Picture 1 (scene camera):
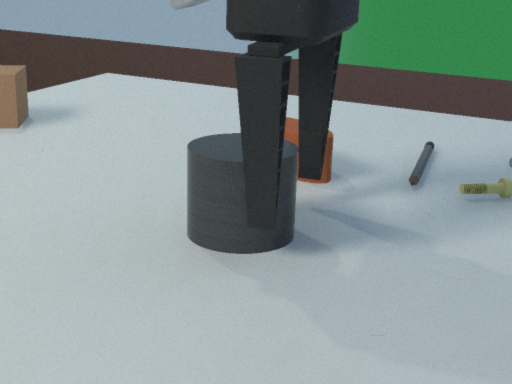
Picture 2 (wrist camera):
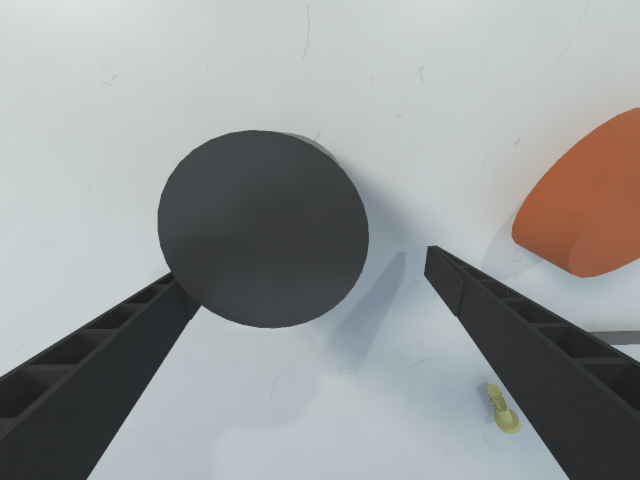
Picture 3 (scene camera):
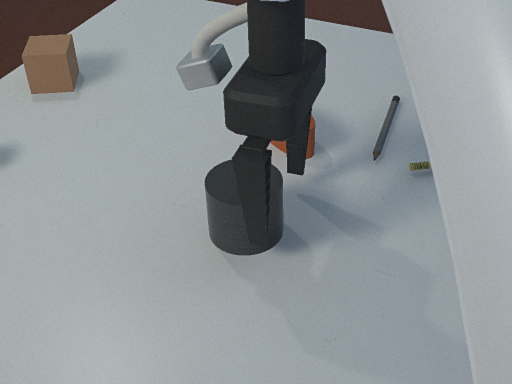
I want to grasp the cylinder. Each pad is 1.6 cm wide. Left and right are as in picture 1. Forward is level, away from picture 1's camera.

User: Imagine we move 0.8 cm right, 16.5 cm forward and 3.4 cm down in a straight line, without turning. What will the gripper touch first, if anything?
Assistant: The cylinder
